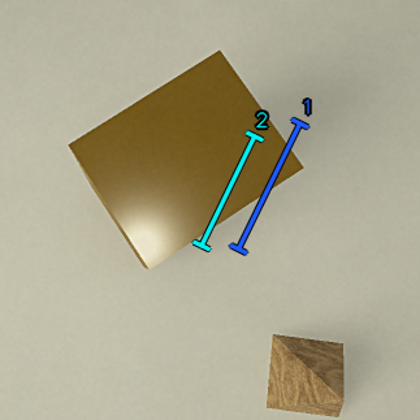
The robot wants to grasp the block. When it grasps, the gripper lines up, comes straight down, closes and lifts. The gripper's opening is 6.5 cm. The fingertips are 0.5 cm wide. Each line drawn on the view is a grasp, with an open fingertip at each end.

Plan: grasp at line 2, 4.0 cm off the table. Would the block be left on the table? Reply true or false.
true
